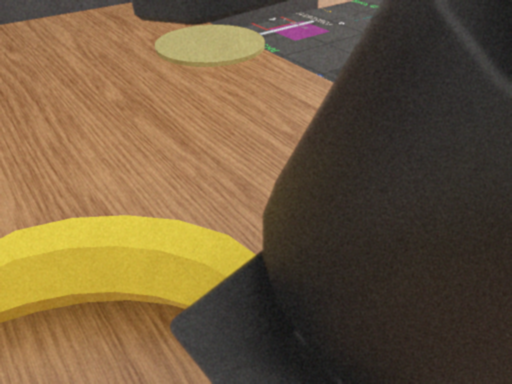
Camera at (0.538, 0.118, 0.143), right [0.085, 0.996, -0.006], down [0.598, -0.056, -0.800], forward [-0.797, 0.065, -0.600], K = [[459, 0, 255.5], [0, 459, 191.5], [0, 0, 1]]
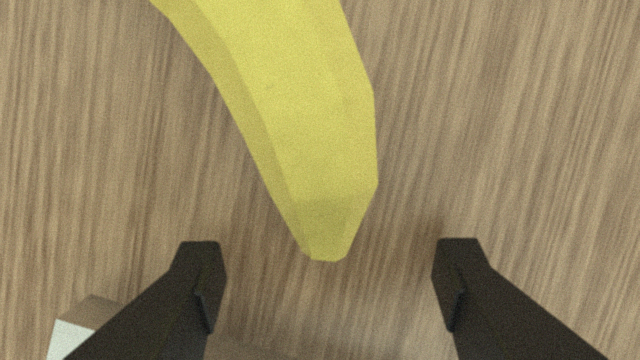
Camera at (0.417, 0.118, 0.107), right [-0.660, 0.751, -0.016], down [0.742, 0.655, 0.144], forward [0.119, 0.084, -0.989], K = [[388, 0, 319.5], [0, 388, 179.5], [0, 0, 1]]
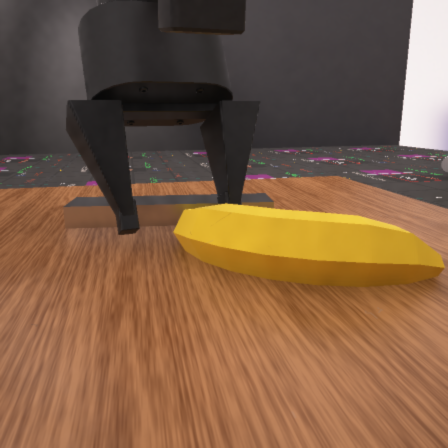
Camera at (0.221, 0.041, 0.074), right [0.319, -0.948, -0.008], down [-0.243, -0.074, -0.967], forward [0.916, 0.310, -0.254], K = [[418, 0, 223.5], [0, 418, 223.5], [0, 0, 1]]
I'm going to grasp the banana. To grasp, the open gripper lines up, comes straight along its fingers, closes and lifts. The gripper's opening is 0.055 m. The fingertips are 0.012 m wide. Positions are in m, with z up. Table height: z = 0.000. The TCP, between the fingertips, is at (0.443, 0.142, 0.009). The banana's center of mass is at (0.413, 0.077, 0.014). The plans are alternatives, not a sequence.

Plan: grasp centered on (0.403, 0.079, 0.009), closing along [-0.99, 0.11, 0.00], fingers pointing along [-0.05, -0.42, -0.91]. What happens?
It's held firmly, and lifts cleanly.

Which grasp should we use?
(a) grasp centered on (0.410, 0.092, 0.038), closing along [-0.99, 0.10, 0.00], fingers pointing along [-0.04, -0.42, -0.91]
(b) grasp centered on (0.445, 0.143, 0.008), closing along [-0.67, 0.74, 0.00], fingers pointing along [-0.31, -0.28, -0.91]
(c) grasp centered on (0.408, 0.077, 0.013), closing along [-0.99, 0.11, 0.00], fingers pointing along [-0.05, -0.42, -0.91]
(c)

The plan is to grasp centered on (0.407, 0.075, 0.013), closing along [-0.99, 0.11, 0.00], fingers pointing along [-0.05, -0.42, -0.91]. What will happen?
It's held firmly, and lifts cleanly.

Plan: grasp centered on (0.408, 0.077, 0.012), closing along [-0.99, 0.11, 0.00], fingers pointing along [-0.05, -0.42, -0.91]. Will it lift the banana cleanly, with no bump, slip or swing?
Yes
